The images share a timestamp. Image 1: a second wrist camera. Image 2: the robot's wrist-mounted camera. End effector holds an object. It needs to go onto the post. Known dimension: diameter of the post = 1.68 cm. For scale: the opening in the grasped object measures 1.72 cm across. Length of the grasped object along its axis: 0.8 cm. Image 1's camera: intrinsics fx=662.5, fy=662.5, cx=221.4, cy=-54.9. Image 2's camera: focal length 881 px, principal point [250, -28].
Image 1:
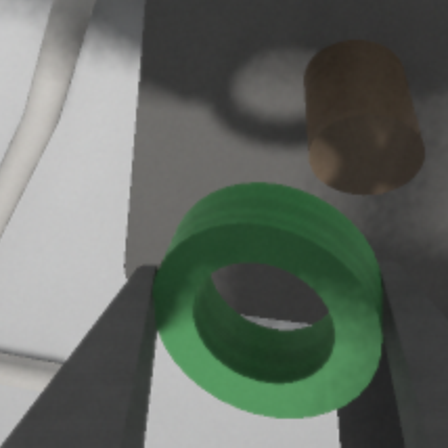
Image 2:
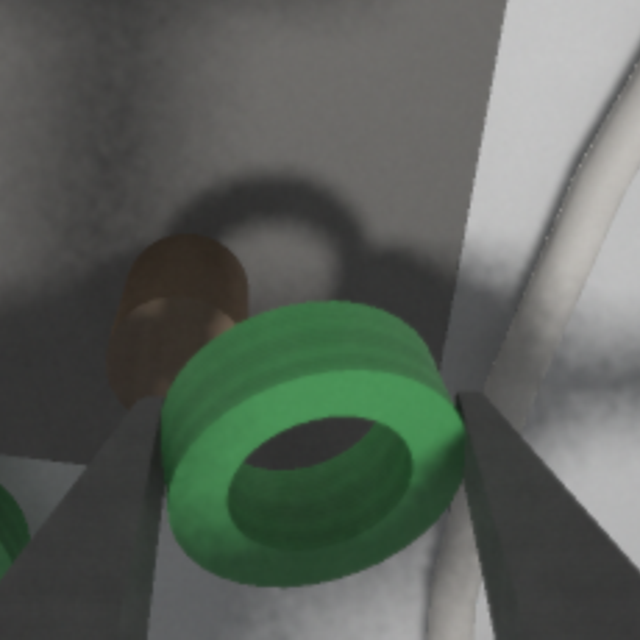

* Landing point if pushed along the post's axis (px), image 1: [272, 177]
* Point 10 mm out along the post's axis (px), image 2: [169, 418]
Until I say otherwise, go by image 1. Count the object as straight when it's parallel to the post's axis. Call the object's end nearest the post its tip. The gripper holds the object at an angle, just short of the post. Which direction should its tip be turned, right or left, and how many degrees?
Left, 8.1 degrees
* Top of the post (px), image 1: [366, 156]
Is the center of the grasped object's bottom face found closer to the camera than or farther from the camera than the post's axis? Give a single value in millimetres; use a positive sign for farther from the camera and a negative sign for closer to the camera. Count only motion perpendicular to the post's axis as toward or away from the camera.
+4
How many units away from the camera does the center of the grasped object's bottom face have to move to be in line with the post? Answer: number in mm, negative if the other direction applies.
-4
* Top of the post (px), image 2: [177, 363]
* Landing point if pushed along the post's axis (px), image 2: [293, 322]
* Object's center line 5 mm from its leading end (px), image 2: [312, 453]
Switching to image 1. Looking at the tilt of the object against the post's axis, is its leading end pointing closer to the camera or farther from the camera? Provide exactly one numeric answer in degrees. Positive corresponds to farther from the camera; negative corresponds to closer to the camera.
+16.3
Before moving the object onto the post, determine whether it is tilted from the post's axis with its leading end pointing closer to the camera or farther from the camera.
Farther
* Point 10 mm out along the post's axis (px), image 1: [375, 214]
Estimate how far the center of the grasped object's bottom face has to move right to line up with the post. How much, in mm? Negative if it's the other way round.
+14
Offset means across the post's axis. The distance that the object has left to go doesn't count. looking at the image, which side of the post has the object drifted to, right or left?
left
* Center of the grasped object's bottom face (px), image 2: [300, 408]
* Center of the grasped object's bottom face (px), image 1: [273, 274]
